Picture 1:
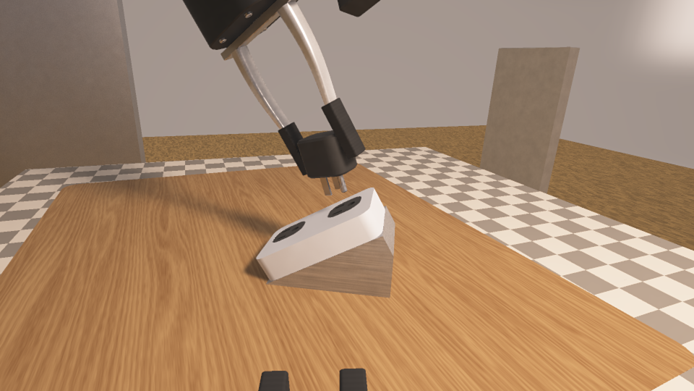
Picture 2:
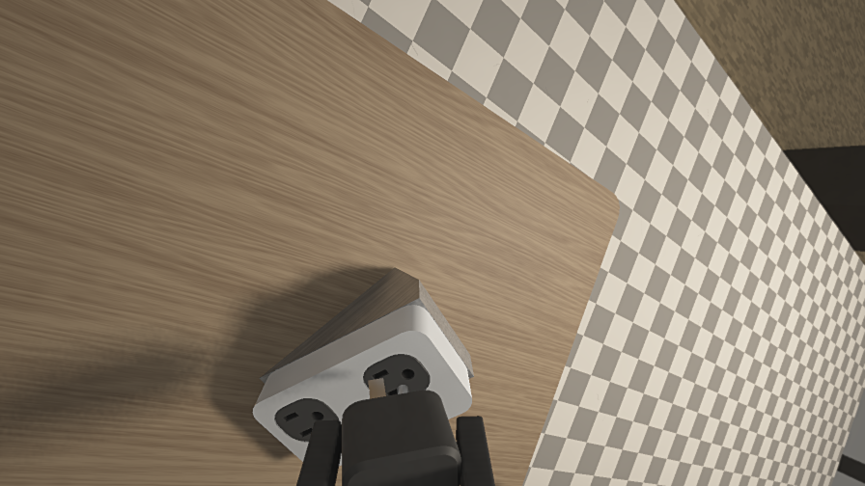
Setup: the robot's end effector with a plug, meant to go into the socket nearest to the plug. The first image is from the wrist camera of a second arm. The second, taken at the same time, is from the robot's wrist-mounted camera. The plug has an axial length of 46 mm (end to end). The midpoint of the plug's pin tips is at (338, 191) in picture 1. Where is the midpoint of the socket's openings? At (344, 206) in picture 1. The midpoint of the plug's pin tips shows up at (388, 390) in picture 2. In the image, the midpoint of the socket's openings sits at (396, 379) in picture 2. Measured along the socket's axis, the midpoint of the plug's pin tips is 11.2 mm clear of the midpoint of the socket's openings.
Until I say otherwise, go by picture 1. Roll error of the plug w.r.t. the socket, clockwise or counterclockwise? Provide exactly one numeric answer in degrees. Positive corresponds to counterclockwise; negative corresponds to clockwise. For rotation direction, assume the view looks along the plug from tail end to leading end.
-29
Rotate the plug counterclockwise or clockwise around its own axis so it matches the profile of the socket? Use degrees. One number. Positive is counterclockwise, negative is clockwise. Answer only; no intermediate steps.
+29
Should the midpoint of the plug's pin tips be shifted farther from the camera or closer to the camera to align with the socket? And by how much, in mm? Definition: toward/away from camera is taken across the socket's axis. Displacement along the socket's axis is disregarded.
Closer, 5.3 mm
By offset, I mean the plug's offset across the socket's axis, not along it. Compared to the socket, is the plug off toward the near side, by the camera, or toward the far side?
Toward the far side, 5.3 mm.
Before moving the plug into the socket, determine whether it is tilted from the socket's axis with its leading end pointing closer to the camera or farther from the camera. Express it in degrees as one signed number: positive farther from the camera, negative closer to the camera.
+4
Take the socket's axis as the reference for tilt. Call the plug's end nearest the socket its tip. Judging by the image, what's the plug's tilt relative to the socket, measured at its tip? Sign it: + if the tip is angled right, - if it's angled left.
-11°
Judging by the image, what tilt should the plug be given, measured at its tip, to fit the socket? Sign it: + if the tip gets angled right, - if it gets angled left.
11°
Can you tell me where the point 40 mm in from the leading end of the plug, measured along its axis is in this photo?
(323, 142)
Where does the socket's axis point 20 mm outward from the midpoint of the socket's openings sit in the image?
(332, 184)
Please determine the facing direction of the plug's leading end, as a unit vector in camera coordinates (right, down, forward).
[0.27, 0.92, 0.29]
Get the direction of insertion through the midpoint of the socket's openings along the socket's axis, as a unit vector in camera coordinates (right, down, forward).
[0.46, 0.86, 0.23]
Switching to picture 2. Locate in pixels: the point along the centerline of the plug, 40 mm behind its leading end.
(402, 472)
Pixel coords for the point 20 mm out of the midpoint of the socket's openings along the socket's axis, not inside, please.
(394, 415)
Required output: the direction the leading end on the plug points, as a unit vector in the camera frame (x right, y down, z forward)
[-0.22, -0.32, 0.92]
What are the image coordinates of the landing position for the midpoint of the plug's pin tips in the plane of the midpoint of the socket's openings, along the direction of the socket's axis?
(390, 371)
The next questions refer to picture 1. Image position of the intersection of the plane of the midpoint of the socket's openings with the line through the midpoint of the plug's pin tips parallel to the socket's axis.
(345, 204)
